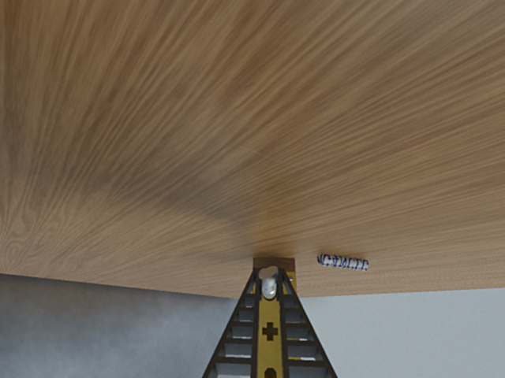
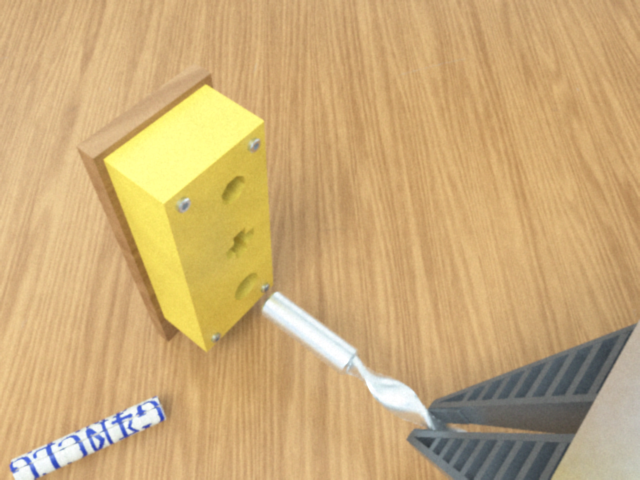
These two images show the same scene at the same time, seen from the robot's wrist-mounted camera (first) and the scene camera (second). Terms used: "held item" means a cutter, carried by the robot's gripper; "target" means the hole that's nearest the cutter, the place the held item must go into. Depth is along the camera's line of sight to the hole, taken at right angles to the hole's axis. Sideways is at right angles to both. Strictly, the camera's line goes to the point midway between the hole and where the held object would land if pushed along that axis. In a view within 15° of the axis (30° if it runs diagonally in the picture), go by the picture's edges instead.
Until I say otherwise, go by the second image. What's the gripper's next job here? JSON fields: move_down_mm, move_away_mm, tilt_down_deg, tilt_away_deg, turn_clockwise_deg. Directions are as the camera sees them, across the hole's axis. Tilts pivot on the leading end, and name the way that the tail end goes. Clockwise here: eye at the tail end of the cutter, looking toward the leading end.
{"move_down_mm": 0.6, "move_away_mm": -0.5, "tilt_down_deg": 0, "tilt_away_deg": 0, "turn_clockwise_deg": 0}
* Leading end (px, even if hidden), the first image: (268, 291)
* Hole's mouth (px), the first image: (269, 293)
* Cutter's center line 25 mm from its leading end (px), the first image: (268, 288)
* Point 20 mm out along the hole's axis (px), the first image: (269, 291)
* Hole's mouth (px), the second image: (246, 286)
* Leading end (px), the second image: (269, 302)
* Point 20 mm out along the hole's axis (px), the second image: (285, 315)
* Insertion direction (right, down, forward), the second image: [-0.78, -0.53, 0.32]
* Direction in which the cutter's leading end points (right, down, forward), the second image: [-0.78, -0.53, 0.32]
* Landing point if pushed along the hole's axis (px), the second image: (247, 285)
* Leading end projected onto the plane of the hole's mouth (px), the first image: (268, 293)
